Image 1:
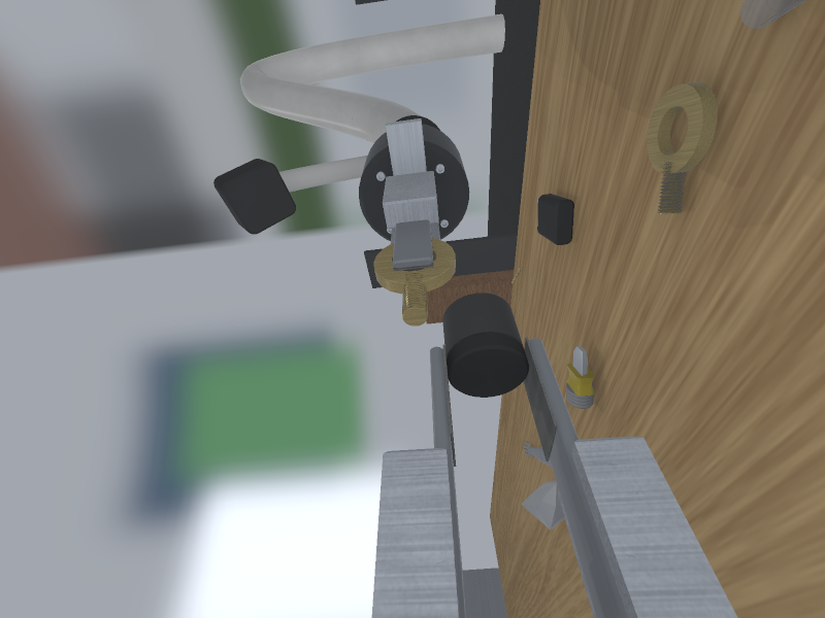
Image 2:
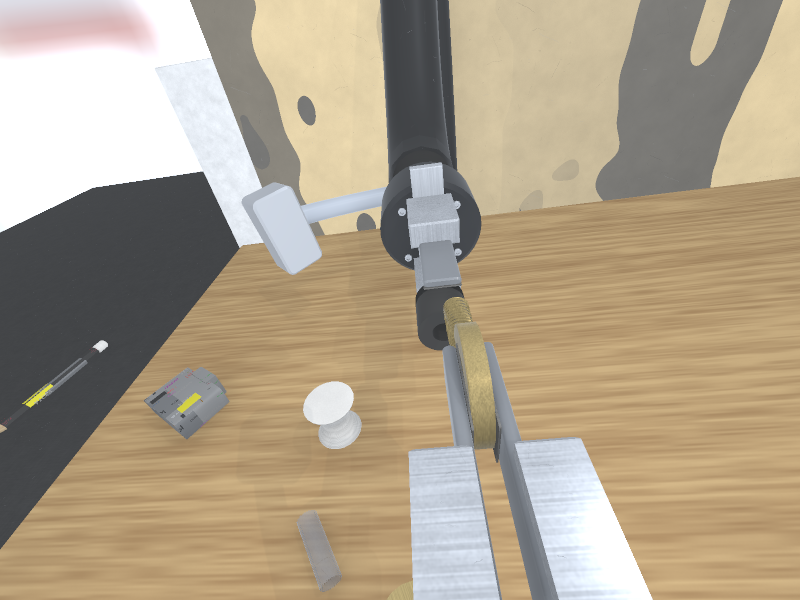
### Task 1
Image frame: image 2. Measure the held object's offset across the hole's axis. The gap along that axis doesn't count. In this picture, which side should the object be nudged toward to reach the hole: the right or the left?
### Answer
It should be nudged toward the left.

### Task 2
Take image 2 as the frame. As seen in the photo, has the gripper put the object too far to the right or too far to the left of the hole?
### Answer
It has put it too far to the right.

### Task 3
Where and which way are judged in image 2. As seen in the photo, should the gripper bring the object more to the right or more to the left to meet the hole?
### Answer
It should bring it more to the left.

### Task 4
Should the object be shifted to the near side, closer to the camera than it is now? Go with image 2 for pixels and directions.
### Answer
No

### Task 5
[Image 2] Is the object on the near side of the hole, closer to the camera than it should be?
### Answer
Yes
